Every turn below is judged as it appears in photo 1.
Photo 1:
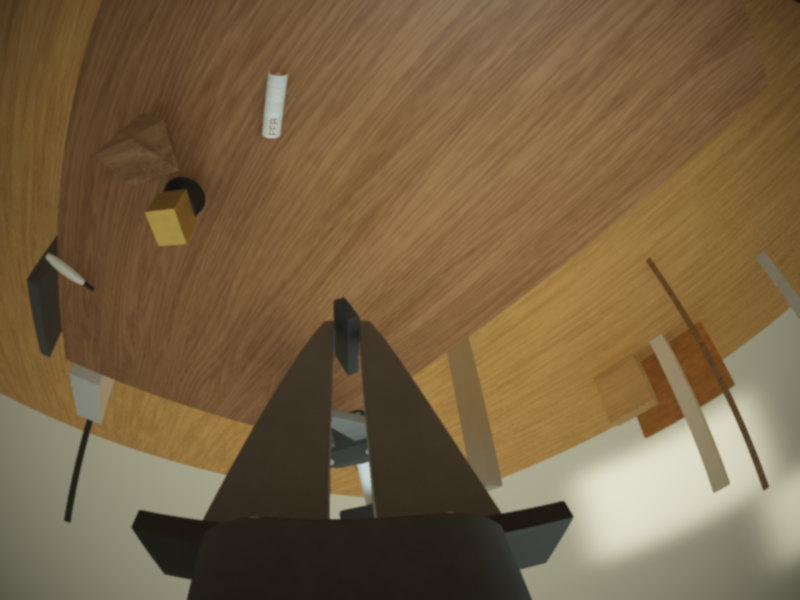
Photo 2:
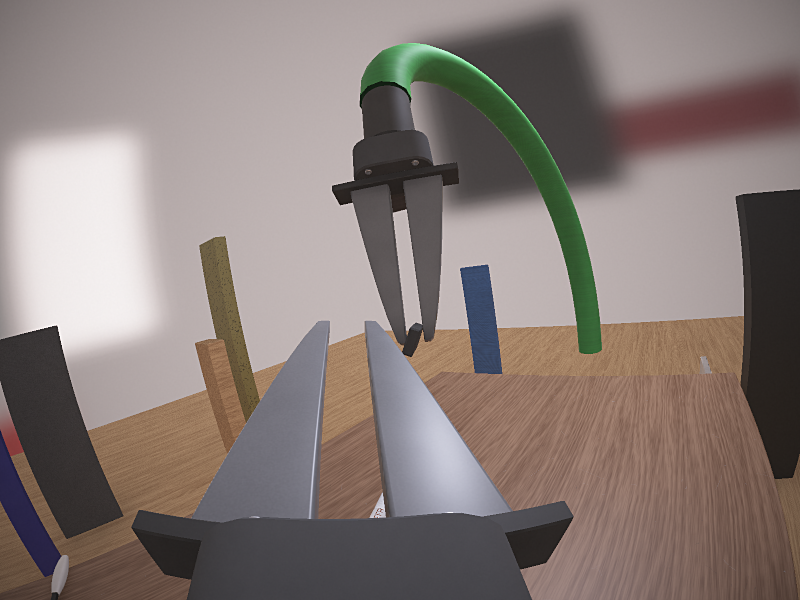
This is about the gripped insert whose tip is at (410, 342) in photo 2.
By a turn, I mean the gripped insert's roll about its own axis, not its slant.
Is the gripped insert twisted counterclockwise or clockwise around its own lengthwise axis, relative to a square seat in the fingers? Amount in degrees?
Counterclockwise, 27°
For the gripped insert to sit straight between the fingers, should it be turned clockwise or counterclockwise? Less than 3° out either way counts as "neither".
Clockwise
